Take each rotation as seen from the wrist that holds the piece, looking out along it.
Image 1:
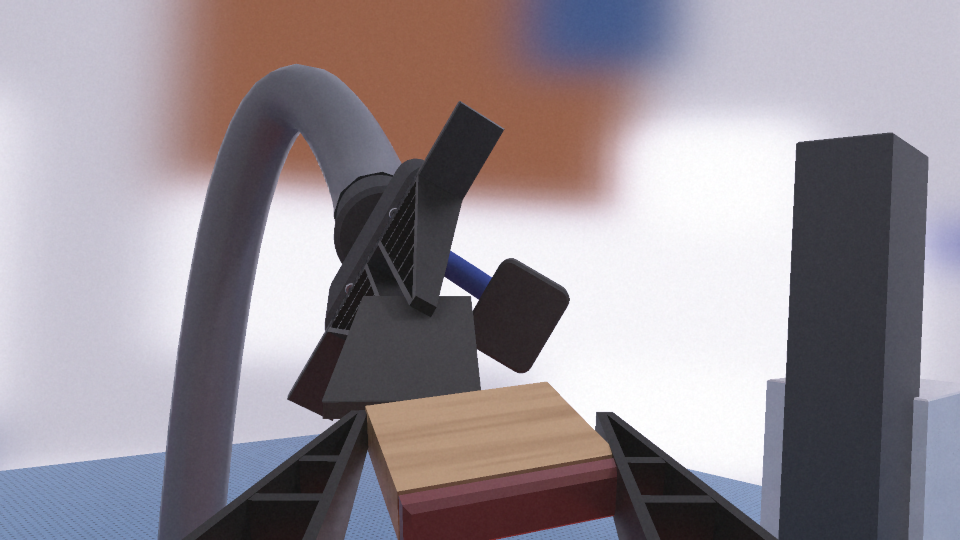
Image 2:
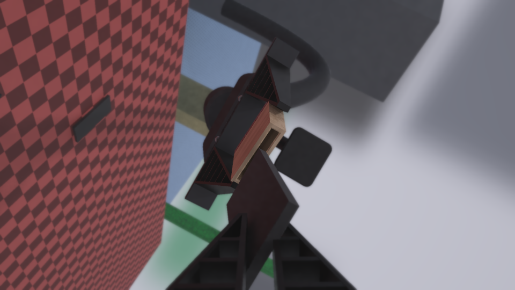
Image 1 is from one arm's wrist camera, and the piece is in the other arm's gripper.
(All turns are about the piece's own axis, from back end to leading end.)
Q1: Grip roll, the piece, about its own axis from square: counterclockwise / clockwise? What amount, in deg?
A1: clockwise, 30.8°
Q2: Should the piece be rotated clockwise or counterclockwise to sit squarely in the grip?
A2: counterclockwise
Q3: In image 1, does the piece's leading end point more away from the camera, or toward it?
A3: toward
